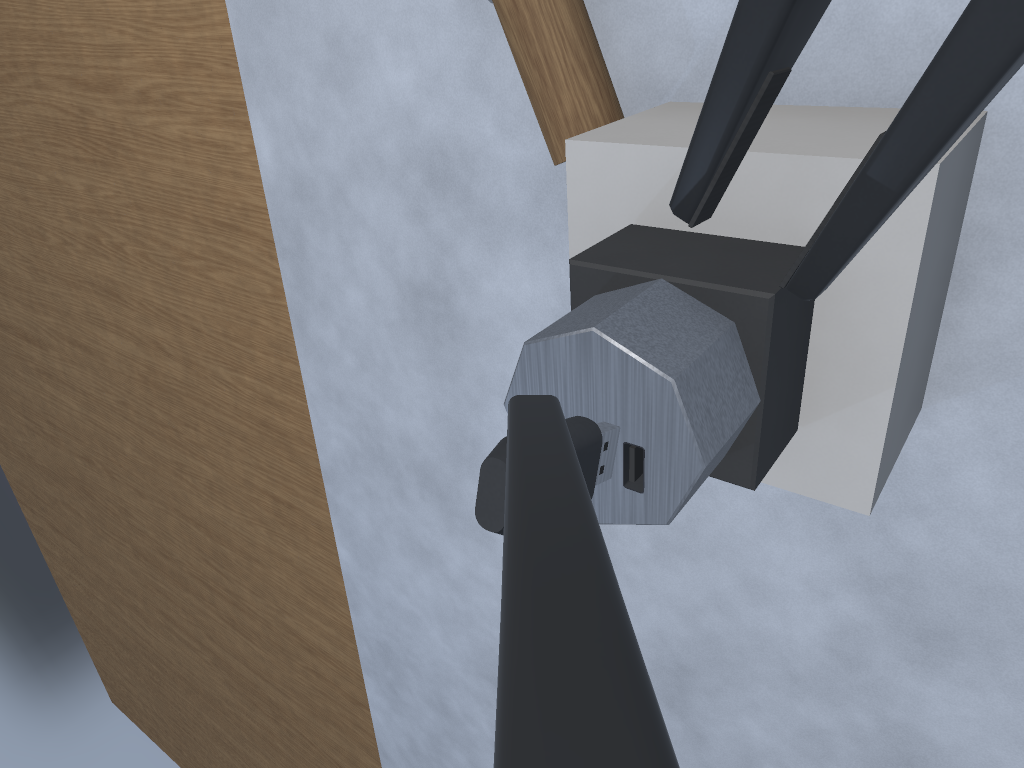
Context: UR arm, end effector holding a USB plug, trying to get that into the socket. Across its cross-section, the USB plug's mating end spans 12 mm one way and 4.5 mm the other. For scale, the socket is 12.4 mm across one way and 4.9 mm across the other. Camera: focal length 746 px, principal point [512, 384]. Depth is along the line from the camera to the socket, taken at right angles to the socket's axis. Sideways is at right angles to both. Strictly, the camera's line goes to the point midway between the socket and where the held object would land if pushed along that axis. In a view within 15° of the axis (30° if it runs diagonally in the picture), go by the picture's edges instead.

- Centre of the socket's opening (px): [633, 468]
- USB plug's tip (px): [607, 449]
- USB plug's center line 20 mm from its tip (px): [558, 469]
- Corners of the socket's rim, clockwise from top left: [624, 442], [643, 448], [642, 492], [624, 486]
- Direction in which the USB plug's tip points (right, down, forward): [0.58, -0.12, 0.81]
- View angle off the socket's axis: 43.9°
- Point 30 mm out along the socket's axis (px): [563, 541]
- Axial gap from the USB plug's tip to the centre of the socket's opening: 10.0 mm
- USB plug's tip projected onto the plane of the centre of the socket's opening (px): [629, 428]
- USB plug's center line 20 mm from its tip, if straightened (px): [556, 498]
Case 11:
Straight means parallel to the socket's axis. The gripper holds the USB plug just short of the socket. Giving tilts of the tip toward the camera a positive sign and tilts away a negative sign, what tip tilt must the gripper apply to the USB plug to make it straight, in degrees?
+15.9°
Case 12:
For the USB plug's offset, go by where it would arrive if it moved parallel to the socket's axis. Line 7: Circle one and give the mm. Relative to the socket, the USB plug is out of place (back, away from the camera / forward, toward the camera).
Forward, toward the camera, 7.9 mm
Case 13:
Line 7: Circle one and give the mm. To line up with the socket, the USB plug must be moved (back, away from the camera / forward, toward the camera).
Back, away from the camera, 7.9 mm
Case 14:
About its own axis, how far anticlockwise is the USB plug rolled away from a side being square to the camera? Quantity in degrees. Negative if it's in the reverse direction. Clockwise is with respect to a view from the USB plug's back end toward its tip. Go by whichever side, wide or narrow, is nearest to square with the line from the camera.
-36.0
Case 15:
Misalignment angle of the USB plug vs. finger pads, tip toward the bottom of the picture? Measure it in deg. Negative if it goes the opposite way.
+12.2
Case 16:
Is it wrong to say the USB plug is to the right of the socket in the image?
Yes
